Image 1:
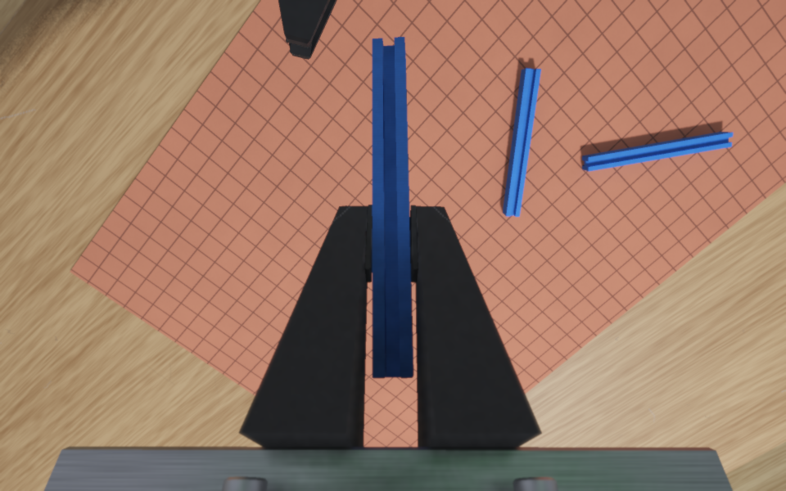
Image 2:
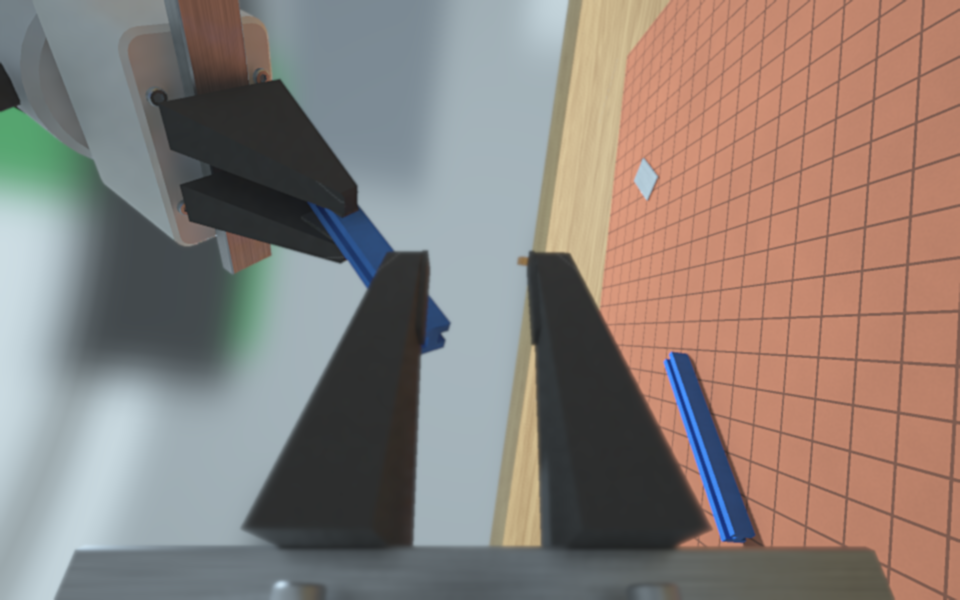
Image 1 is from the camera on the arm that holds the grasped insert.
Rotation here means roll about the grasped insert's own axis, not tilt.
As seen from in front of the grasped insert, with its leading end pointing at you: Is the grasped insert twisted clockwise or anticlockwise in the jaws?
Clockwise
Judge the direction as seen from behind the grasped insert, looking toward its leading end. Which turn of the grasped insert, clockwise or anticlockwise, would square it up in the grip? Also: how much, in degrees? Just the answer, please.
4° clockwise
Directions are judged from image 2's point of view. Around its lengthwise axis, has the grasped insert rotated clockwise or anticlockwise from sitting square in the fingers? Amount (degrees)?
4° clockwise
